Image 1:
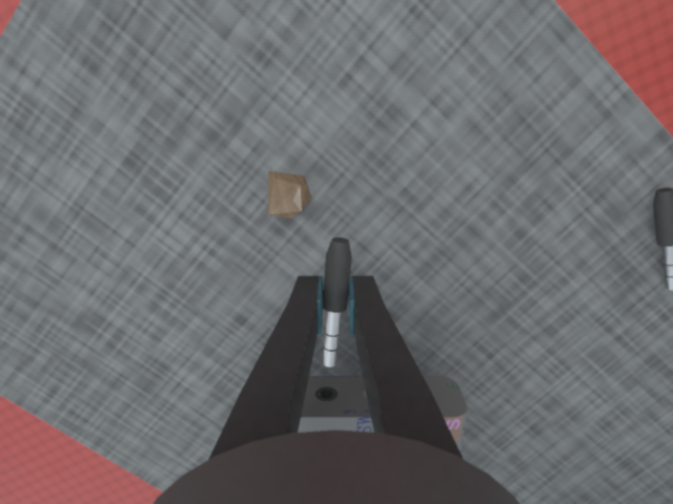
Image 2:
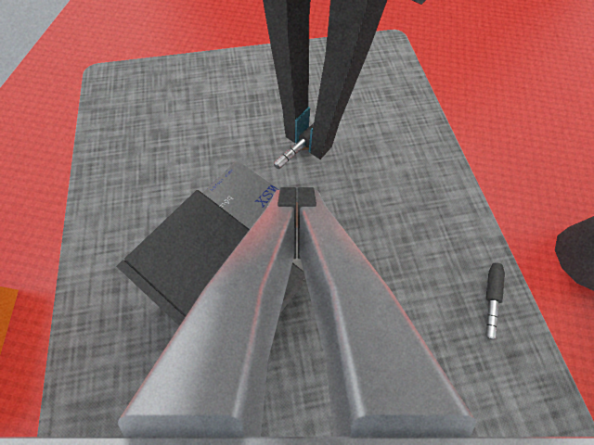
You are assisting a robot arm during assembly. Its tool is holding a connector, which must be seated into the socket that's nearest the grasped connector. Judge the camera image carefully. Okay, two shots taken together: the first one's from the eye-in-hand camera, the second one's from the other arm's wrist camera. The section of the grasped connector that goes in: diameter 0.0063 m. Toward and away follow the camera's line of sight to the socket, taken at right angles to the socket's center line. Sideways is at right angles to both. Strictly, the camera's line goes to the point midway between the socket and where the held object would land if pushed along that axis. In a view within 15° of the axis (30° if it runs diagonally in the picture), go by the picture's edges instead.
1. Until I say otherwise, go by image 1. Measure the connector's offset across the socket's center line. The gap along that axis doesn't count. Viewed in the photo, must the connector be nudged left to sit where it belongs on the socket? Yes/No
Yes
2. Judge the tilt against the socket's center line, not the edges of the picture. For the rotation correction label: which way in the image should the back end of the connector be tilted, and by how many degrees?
Left, 4.6°
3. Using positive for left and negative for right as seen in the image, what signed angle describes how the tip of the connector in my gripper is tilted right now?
4.6°
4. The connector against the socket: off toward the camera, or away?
toward the camera
